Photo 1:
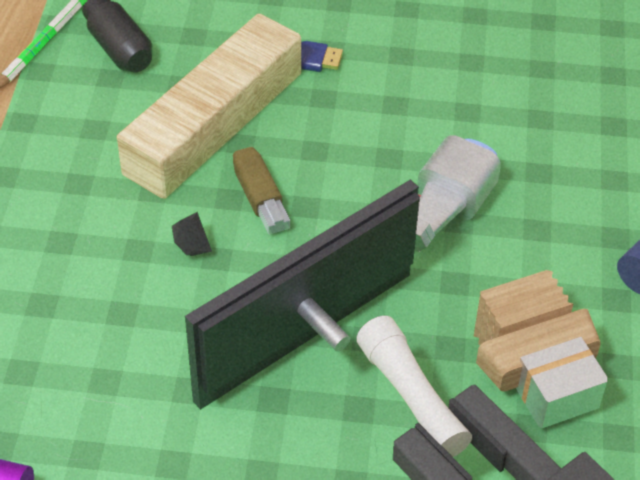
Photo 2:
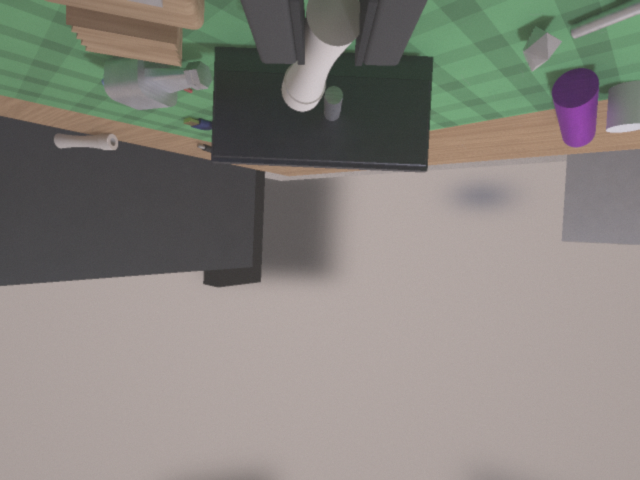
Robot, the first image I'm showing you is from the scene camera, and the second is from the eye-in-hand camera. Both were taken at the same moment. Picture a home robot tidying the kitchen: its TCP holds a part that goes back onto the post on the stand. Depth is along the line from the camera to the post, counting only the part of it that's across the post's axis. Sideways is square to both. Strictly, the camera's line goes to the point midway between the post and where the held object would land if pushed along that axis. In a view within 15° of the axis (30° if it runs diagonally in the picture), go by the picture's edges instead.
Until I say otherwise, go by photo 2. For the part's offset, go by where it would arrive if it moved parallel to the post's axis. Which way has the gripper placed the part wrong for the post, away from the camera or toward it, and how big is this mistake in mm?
Away from the camera, 1 mm.
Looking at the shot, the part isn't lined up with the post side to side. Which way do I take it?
Right
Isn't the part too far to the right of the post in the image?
No
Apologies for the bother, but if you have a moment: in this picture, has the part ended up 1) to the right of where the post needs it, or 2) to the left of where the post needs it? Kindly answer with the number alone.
2
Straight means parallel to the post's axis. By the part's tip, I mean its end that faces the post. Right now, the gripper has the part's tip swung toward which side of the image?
Left
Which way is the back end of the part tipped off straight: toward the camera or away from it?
The back end is tipped toward the camera.
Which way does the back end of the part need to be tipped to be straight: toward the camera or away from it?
The back end needs to be tipped away from the camera.
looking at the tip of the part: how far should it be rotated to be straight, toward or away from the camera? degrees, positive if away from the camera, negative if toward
-3°
